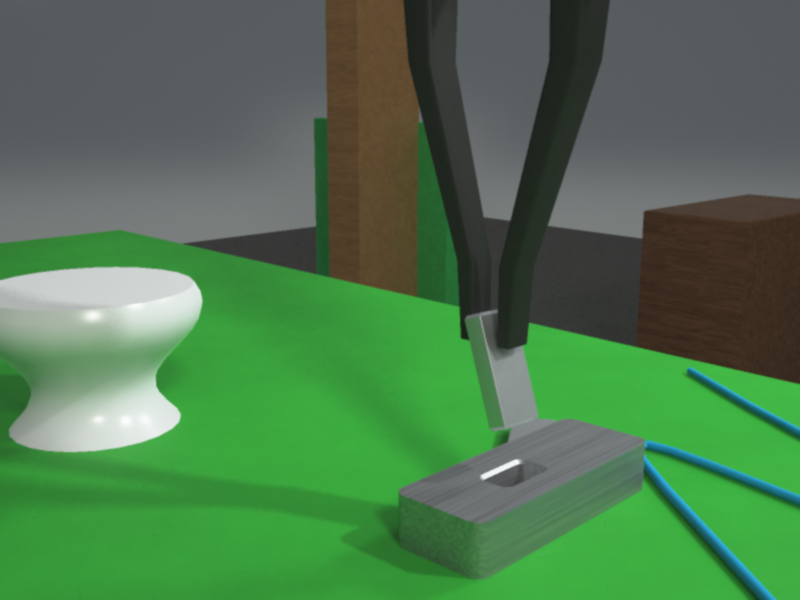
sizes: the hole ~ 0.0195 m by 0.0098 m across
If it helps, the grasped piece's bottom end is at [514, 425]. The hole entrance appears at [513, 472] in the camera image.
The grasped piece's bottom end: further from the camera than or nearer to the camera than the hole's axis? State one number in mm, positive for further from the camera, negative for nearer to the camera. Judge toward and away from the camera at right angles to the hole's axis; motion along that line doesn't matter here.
-5.3
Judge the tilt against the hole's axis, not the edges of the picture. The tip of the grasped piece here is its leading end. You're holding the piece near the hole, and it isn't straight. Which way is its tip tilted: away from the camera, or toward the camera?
toward
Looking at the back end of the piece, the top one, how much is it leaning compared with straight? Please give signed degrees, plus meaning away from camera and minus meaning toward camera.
+14.4°
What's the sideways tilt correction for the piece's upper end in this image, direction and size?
Right, 14.3°
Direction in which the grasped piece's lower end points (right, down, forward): [0.22, 0.97, -0.06]
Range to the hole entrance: 30.0 cm
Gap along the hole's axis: 16.9 mm
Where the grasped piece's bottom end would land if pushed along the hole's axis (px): [513, 479]
